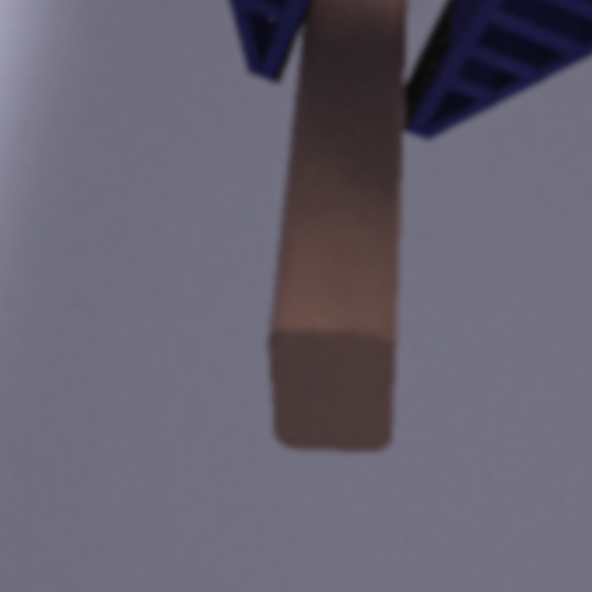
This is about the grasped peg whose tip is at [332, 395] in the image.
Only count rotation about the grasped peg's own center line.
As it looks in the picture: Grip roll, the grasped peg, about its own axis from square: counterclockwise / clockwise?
counterclockwise
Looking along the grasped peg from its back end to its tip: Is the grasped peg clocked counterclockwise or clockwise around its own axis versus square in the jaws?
clockwise
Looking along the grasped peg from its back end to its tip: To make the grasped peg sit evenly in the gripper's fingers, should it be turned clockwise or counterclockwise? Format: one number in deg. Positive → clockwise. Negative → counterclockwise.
-19
